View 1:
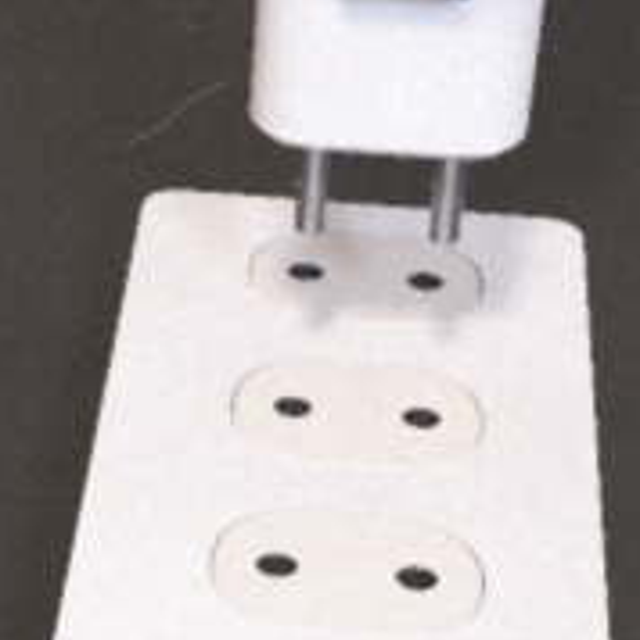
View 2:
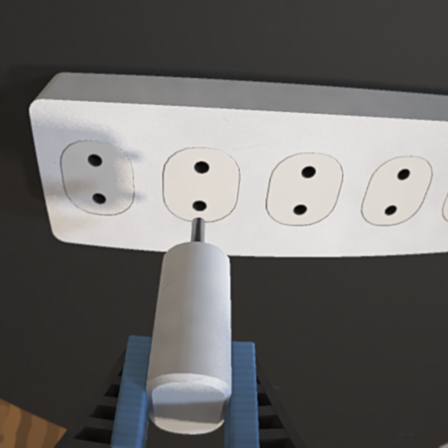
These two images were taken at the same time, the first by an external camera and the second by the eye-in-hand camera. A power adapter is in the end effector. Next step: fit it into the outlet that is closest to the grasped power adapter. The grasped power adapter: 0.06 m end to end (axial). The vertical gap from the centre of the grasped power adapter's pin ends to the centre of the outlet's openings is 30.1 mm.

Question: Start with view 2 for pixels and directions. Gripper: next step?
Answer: It's lined up and straight, so slide it straight in.
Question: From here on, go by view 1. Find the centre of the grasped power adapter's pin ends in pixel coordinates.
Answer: (375, 235)
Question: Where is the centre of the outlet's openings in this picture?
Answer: (356, 412)
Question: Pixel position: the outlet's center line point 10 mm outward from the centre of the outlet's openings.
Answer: (362, 355)
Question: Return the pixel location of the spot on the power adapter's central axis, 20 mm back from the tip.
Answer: (388, 109)
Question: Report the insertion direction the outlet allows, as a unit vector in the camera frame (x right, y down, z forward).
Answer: [0.00, 0.82, 0.57]
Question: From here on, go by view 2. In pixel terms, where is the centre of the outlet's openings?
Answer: (200, 187)
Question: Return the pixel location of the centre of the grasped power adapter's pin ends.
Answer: (197, 241)
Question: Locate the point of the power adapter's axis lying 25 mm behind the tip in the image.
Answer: (194, 301)
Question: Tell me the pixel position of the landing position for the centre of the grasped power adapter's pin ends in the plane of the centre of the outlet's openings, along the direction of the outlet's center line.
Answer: (200, 187)
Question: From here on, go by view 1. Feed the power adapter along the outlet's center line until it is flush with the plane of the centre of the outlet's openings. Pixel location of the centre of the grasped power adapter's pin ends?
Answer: (356, 412)
